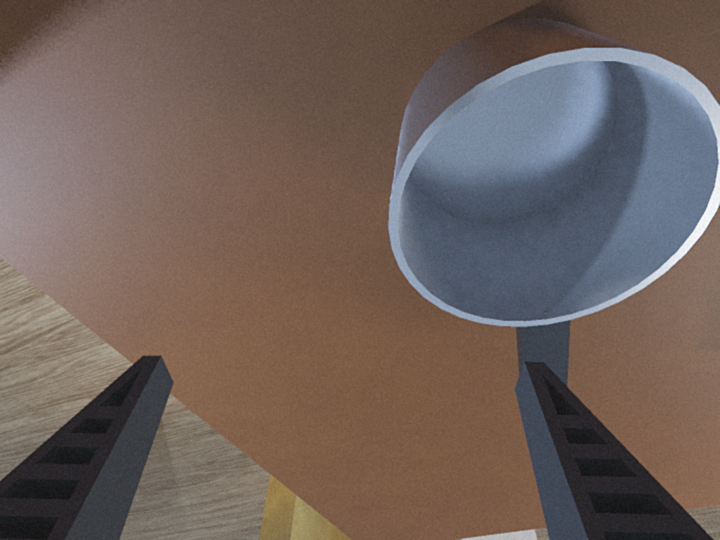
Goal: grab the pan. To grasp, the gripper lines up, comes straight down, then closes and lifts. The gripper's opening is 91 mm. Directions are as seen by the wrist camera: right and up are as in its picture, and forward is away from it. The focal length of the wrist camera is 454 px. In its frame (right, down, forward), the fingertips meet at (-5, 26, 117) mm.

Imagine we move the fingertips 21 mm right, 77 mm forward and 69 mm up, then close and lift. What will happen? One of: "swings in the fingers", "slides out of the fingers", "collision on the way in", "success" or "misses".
success

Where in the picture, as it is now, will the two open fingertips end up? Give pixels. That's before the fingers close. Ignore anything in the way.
(291, 169) and (504, 170)
